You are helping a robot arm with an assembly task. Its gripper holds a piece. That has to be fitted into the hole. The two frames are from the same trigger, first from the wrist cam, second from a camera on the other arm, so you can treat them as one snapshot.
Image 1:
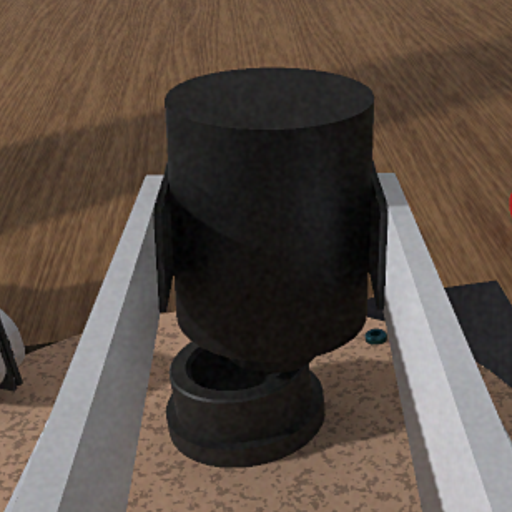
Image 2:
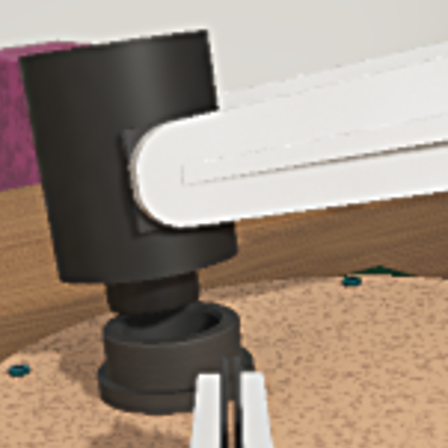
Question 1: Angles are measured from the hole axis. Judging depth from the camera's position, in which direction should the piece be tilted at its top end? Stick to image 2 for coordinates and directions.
Toward the camera's position
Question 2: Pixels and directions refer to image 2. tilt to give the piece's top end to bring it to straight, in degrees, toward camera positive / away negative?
+5.9°
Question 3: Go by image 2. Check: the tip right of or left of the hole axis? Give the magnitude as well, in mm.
2.4 mm left
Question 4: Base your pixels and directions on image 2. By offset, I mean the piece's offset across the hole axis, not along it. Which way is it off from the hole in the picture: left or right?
Left
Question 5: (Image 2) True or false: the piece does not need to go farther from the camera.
True
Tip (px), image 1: [272, 348]
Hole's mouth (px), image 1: [237, 360]
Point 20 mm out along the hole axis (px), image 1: [222, 264]
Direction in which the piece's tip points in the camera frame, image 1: [0.01, 0.92, 0.40]
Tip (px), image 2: [155, 304]
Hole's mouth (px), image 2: [170, 321]
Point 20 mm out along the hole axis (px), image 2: [158, 216]
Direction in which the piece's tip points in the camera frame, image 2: [0.14, 0.95, 0.29]
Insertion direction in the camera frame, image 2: [0.09, 0.92, 0.38]
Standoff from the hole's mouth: 1.8 mm
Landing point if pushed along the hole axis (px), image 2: [156, 313]
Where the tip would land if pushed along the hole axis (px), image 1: [273, 356]
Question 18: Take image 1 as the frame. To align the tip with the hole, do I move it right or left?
Left
